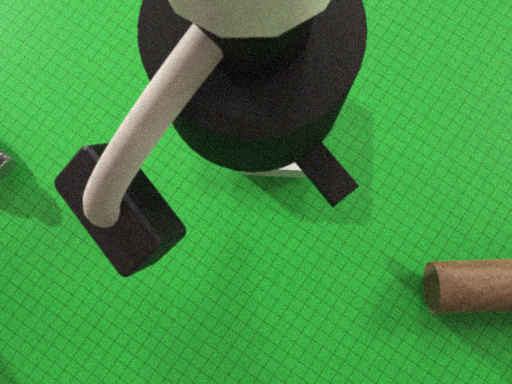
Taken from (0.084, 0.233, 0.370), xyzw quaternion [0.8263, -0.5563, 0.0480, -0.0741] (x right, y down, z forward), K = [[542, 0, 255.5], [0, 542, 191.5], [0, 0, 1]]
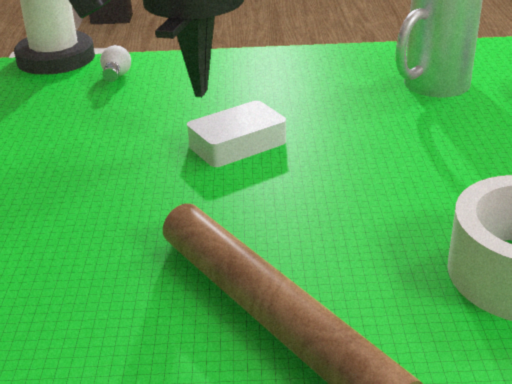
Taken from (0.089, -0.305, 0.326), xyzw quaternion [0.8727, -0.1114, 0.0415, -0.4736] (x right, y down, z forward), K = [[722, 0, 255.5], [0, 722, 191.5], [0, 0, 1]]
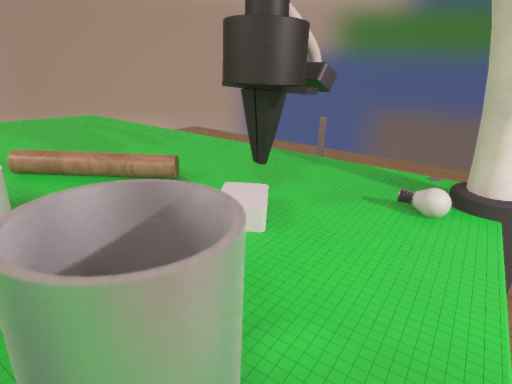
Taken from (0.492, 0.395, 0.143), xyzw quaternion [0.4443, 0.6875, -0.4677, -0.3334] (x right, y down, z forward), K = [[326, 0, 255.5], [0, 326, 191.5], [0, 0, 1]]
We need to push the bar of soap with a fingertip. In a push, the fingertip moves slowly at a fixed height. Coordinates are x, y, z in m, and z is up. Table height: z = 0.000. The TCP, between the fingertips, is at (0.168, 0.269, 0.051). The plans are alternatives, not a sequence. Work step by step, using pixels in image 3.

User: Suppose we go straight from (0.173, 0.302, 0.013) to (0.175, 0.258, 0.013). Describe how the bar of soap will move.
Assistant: Center of mass: (243, 204)
Path: (284, 202) to (246, 196)
Looking along the push, its line passes 0.022 m right of the center of mass.
Pushing on the right turns it counterclockwise.
Answer: It slides, and turns counterclockwise by about 35° (seen from above).

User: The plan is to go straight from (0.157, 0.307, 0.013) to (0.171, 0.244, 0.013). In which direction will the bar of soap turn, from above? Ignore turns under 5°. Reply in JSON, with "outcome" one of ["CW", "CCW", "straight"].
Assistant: Center of mass: (243, 204)
Path: (293, 198) to (237, 193)
Looking along the push, its line passes 0.030 m right of the center of mass.
Pushing on the right turns it counterclockwise.
Answer: {"outcome": "CCW"}

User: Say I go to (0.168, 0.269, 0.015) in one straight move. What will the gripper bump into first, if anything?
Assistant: Path of the gripper's tip: (259, 163) to (258, 194)
Height above the table: 0.051 m to 0.015 m
After 0.029 m, a finger hits the bar of soap at (260, 187).
Answer: The bar of soap

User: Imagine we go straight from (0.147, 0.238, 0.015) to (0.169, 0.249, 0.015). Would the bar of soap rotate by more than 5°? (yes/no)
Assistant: Center of mass: (243, 204)
Path: (240, 184) to (241, 191)
The line of the push goes through the center of mass.
That leaves almost no lever to turn it.
Answer: no

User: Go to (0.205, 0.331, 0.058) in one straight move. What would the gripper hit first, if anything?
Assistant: Path of the gripper's tip: (259, 163) to (307, 174)
Height above the table: 0.051 m to 0.058 m
Nothing is in the way.
Answer: Nothing

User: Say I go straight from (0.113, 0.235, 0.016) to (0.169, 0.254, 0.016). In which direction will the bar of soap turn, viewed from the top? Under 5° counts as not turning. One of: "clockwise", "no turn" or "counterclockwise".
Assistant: Center of mass: (243, 204)
Path: (250, 176) to (245, 191)
The line of the push goes through the center of mass.
That leaves almost no lever to turn it.
Answer: no turn
